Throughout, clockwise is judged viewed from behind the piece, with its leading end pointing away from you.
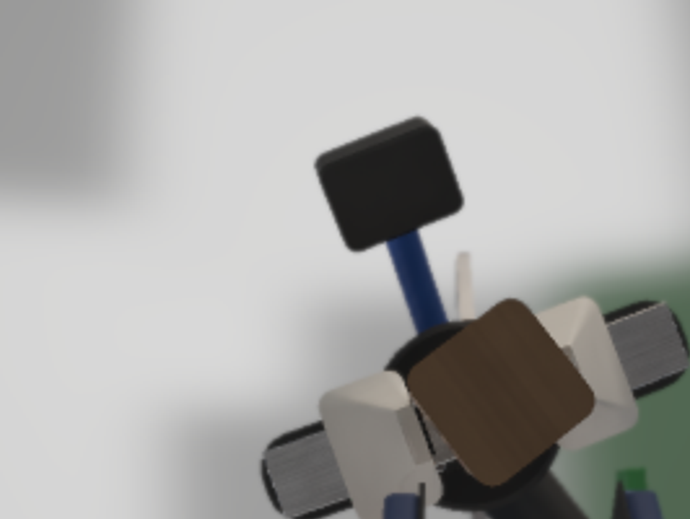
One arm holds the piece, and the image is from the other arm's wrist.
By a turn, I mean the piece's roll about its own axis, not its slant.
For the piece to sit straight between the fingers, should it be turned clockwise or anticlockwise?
anticlockwise

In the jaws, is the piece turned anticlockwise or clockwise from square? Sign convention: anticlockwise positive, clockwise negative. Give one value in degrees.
-17
